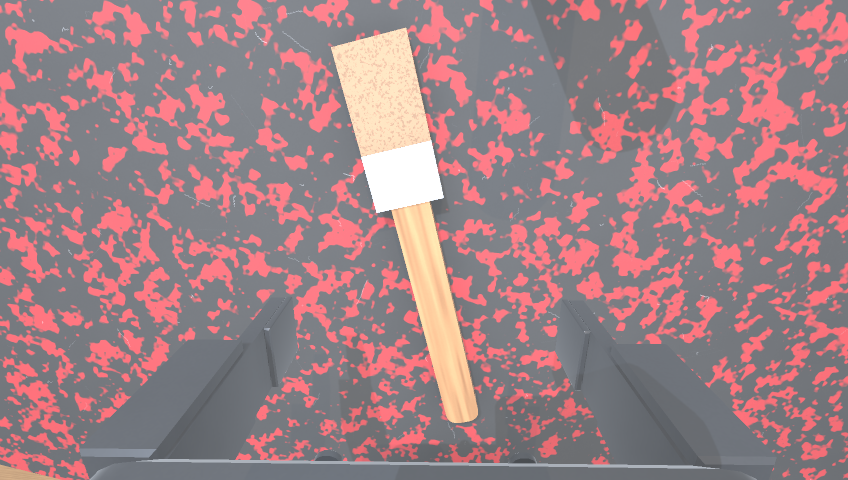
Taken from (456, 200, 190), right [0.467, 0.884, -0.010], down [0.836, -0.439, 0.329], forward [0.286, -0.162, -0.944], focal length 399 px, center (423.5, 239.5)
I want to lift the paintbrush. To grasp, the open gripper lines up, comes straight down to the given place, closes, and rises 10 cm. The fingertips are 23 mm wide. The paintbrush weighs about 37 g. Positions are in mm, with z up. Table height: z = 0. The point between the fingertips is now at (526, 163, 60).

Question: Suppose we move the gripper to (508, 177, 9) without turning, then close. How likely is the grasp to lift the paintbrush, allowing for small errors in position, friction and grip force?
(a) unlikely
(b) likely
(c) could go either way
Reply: c

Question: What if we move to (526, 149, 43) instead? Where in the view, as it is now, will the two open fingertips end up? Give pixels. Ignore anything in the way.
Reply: (279, 316) and (513, 318)

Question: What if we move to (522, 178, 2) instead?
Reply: (351, 244) and (547, 246)
